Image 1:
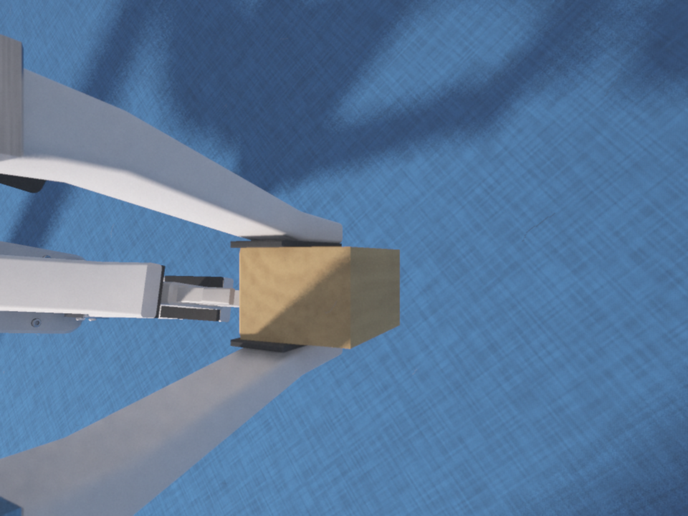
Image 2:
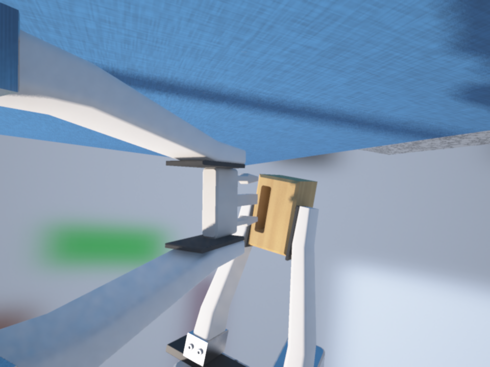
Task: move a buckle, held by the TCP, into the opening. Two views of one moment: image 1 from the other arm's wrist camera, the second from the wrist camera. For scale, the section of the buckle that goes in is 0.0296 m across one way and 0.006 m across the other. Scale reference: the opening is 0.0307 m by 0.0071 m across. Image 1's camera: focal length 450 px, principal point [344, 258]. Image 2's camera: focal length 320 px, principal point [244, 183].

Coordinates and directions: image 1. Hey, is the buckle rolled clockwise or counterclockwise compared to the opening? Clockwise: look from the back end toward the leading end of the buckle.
Counterclockwise

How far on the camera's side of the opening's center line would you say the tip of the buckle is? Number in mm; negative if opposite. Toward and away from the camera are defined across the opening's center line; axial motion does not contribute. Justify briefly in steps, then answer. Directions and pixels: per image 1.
Image 1: leading end at [250, 299], opening at [279, 307]
Image 2: leading end at [253, 198], opening at [262, 209]
Let g be the gap along the axis, d the offset away from image 1's camera, and s the offset downward in image 1
s ≈ -2.5 mm
In image 1 it looks 11.7 mm out along the axis: 0.85 g - 0.52 d = 11.7
In image 2 it looks -7.0 mm across the axis (down is positive): -0.97 d - 0.25 s = -7.0
Solving: g = 18.6 mm, d = 7.9 mm
Answer: -7.9
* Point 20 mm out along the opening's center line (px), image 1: [234, 304]
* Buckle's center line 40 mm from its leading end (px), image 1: [173, 295]
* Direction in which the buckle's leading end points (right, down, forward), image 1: [0.92, 0.00, -0.40]
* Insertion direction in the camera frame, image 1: [0.92, 0.00, -0.40]
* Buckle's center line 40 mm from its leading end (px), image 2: [214, 202]
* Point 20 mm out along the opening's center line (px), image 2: [247, 211]
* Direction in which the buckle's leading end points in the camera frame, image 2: [0.49, 0.00, 0.87]
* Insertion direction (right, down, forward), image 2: [0.49, 0.00, 0.87]
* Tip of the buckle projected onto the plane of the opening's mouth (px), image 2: [266, 197]
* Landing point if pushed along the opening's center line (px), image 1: [291, 300]

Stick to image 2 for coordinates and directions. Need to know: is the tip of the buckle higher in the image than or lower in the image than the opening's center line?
Higher

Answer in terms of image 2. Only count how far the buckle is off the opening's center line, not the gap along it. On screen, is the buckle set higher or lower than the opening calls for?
higher
